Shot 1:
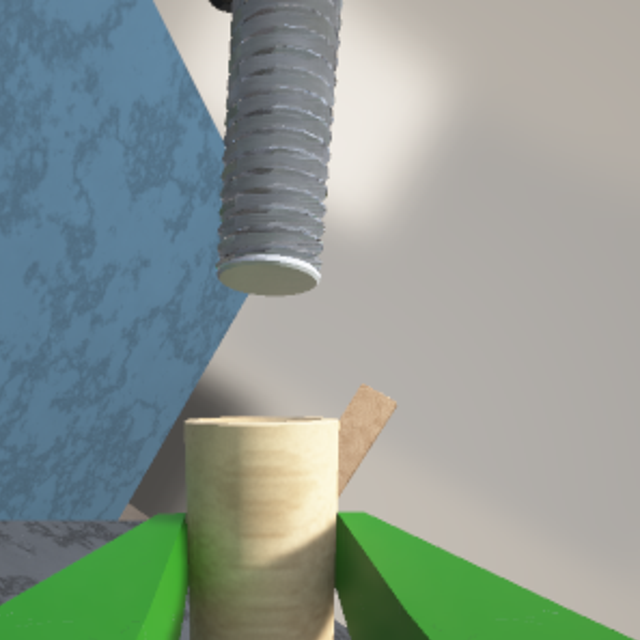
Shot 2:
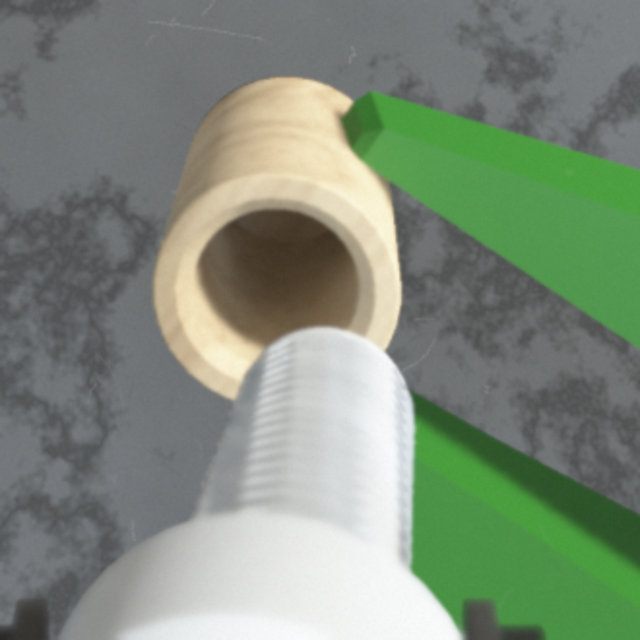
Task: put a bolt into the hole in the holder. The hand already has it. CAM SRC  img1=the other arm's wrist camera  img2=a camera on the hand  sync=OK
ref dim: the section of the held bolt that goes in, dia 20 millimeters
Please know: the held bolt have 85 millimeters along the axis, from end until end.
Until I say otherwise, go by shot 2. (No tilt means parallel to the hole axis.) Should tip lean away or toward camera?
toward

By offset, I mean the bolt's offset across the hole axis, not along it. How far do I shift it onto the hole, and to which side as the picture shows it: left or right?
6.6 mm to the left

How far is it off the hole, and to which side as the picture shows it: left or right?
6.6 mm to the right

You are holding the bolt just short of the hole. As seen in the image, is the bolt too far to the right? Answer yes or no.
Yes

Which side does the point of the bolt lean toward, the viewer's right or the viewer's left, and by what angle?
The viewer's right, 4°

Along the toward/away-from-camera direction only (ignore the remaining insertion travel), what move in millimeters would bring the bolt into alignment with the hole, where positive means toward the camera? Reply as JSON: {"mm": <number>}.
{"mm": 3.0}
